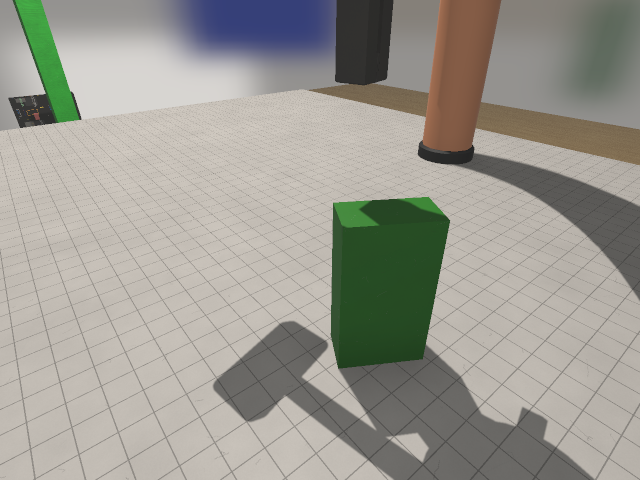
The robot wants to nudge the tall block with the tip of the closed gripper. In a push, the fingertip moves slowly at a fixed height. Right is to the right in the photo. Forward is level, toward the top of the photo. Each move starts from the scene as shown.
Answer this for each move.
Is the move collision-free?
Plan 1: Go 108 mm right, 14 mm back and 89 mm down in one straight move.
Yes
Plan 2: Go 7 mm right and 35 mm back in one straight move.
Yes
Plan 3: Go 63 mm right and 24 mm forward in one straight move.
Yes
